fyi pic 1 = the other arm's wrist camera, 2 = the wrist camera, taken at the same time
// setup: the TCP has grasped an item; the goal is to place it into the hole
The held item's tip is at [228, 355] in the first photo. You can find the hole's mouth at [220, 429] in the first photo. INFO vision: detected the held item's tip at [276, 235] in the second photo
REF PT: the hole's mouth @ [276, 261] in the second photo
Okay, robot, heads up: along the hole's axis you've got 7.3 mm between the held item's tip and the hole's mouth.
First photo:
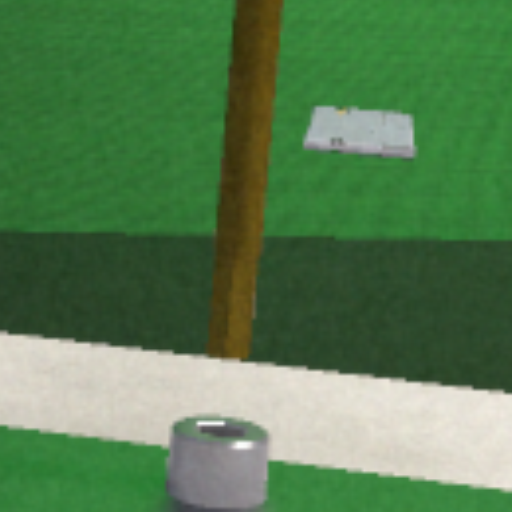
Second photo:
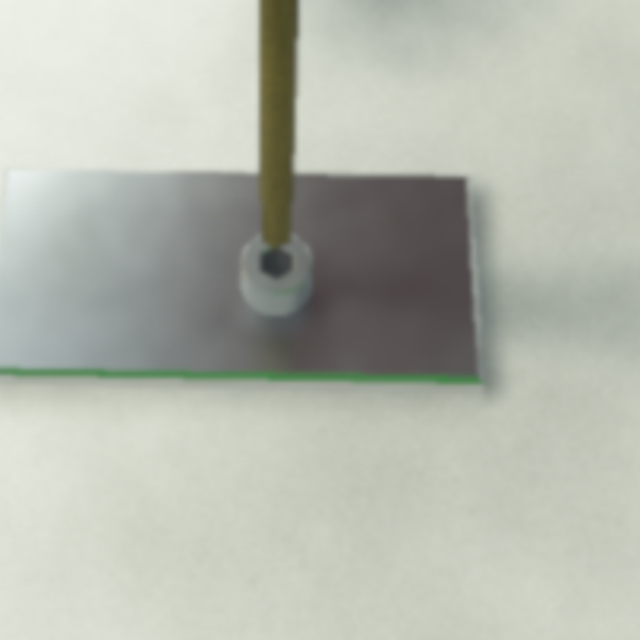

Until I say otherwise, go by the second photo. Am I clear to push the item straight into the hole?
Yes. It's lined up and straight, so slide it straight in.
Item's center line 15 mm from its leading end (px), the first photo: [241, 202]
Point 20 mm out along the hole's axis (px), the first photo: [238, 226]
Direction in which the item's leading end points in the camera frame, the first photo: [-0.07, 0.98, 0.17]
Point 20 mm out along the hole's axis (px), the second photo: [277, 186]
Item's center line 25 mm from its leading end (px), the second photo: [277, 134]
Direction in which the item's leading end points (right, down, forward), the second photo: [0.02, 0.59, 0.81]
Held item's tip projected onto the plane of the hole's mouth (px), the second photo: [275, 261]
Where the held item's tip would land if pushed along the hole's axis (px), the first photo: [221, 429]

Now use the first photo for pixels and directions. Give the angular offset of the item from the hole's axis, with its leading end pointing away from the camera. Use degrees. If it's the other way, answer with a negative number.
0
